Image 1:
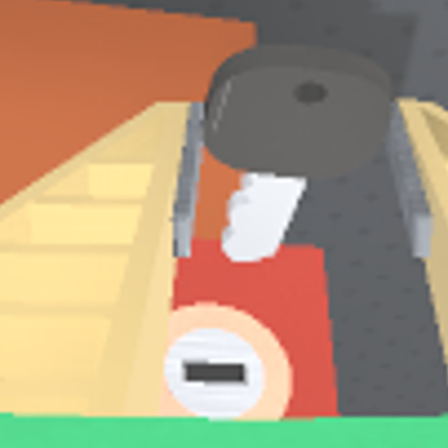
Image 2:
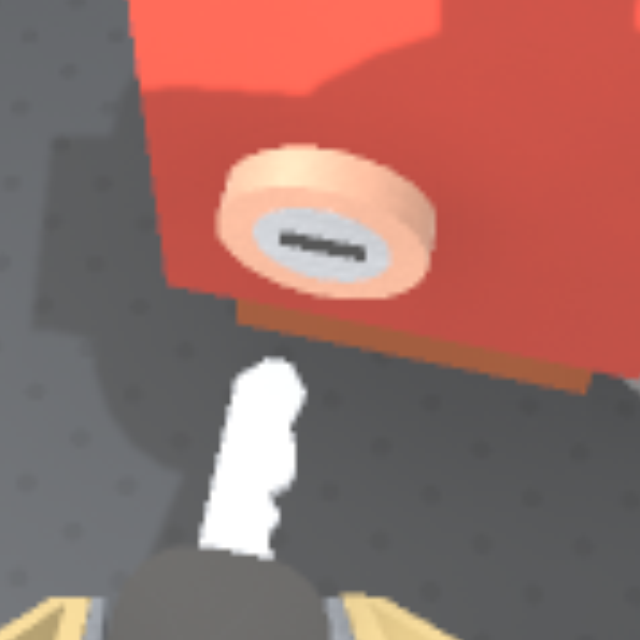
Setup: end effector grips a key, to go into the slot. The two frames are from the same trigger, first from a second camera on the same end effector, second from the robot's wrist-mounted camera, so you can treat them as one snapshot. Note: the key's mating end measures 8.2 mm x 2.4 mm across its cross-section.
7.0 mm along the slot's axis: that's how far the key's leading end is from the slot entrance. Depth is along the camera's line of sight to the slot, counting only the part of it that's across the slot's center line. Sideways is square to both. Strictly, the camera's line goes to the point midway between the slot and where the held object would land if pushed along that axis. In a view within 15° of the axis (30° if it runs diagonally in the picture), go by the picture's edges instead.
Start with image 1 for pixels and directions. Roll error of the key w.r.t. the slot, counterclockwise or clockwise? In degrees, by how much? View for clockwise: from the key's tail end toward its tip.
clockwise, 3°
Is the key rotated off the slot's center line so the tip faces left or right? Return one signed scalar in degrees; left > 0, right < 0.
-2
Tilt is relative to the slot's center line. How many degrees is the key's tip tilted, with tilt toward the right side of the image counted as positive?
2°
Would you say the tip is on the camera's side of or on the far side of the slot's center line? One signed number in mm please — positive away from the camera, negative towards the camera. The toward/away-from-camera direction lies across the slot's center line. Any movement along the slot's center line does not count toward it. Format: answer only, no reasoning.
+15.3
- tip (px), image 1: (241, 254)
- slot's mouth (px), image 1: (214, 373)
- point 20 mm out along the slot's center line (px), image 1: (248, 305)
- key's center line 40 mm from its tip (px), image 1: (309, 81)
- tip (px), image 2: (278, 365)
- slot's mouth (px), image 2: (321, 245)
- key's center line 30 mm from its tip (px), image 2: (222, 626)
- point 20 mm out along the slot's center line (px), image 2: (278, 421)
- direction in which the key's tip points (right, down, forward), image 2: [0.21, -0.91, 0.36]
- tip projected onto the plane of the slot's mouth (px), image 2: (292, 309)
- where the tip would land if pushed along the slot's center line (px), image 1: (230, 278)
